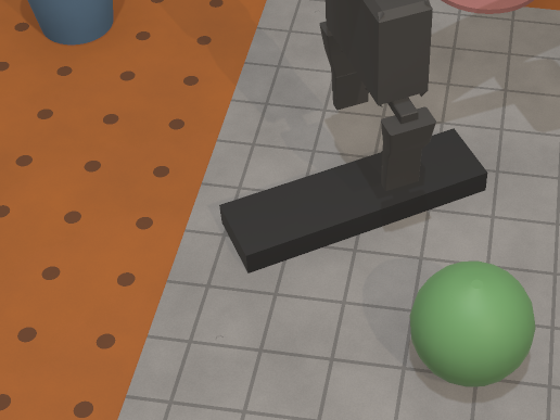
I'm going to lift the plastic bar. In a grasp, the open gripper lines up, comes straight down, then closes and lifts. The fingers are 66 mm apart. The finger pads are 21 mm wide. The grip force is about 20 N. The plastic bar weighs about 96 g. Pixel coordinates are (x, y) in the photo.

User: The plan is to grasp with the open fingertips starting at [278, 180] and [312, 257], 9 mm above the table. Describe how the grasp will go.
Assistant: It's held firmly, and lifts cleanly.
